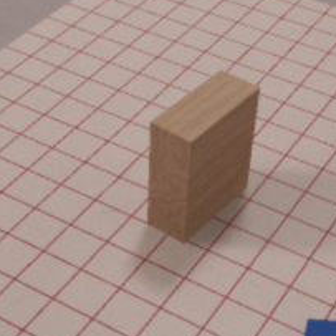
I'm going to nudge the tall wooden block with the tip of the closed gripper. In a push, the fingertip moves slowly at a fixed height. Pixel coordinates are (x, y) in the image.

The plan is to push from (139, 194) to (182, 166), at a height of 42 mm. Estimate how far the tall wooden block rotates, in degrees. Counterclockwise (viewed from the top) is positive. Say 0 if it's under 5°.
0
